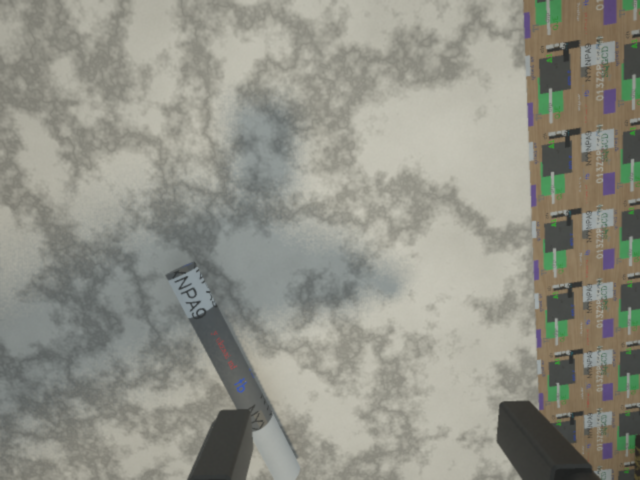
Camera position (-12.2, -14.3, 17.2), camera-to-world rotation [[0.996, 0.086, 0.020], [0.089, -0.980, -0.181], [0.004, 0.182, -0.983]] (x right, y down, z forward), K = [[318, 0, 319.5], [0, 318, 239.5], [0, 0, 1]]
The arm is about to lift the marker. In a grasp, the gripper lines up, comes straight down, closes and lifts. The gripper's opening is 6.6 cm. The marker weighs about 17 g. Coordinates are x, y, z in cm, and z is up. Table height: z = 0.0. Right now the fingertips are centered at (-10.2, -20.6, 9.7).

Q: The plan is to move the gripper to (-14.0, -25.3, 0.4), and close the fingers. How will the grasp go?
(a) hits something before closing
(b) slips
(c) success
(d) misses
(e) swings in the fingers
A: c

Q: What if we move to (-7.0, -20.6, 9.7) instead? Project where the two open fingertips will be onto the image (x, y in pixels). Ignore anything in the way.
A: (366, 437) and (609, 430)

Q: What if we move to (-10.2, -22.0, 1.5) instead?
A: (282, 334) and (407, 331)

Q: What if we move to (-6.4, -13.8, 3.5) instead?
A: (378, 186) and (533, 181)

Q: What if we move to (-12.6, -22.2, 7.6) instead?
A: (192, 419) and (385, 414)

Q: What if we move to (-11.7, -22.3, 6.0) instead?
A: (231, 394) and (399, 388)

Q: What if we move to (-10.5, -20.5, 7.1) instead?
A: (258, 369) and (446, 363)
